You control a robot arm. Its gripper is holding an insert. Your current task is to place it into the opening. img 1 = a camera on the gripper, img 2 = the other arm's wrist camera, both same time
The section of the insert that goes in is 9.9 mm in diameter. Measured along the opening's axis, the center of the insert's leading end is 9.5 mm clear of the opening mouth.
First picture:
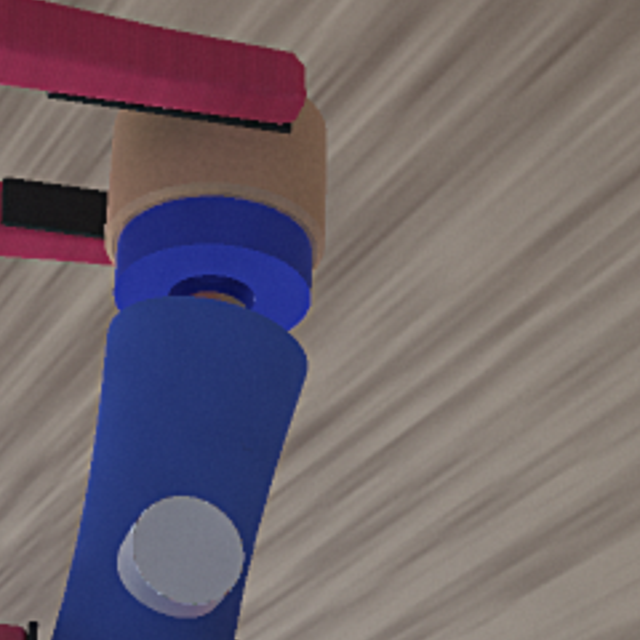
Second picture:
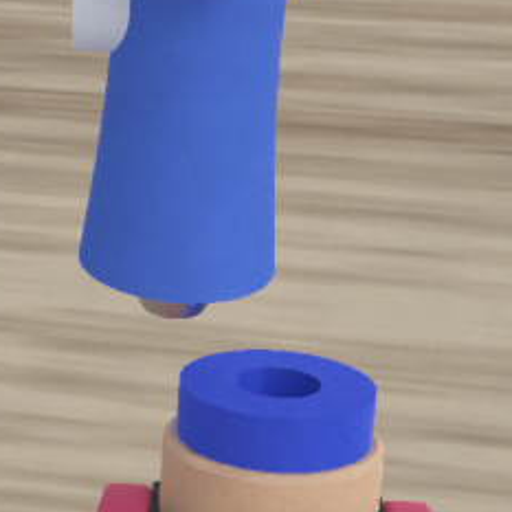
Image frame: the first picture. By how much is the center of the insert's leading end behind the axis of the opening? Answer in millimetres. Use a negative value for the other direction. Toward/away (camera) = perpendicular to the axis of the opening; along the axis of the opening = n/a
-13

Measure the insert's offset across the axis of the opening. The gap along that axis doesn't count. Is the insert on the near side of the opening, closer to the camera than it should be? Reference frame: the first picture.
Yes

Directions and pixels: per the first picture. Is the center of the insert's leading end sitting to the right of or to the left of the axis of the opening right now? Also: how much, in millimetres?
Right, 1 mm

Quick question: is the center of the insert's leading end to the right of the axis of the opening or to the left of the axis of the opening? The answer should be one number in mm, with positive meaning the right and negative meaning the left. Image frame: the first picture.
1

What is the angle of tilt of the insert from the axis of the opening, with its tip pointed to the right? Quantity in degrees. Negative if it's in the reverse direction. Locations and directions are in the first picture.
8.3

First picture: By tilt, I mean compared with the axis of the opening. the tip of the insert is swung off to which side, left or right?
right
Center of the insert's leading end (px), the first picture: (216, 310)
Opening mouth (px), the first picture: (211, 298)
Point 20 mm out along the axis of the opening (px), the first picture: (204, 451)
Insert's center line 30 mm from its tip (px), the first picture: (161, 558)
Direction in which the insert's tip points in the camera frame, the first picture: [0.23, -0.87, 0.44]
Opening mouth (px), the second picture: (278, 382)
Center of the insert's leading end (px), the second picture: (172, 304)
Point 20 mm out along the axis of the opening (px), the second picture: (291, 213)
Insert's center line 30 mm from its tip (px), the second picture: (196, 43)
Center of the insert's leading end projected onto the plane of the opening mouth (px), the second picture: (168, 384)
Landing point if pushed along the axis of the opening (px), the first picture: (219, 236)

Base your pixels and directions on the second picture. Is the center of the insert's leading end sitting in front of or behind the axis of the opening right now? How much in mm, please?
In front, 3 mm

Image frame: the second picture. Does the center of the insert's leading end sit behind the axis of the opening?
No
